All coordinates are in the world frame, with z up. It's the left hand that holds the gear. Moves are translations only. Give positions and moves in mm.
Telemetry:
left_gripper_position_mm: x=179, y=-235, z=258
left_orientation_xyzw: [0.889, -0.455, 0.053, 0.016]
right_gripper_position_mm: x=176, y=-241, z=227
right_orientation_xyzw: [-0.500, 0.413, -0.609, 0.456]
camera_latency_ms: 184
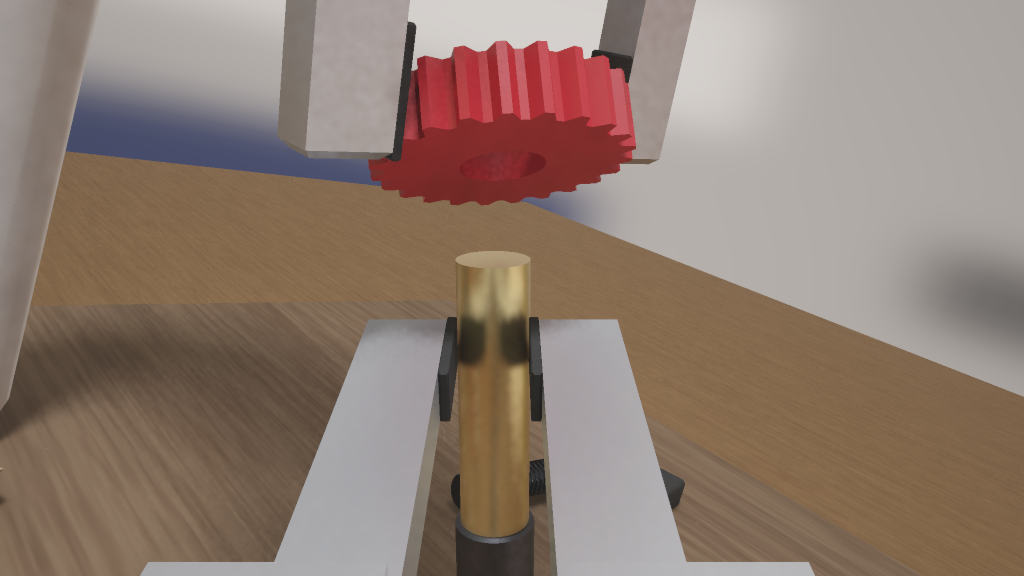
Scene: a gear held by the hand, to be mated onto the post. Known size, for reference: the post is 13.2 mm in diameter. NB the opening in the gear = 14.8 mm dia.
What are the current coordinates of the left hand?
x=179, y=-235, z=258
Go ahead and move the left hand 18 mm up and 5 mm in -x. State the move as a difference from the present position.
x=-5, y=0, z=18
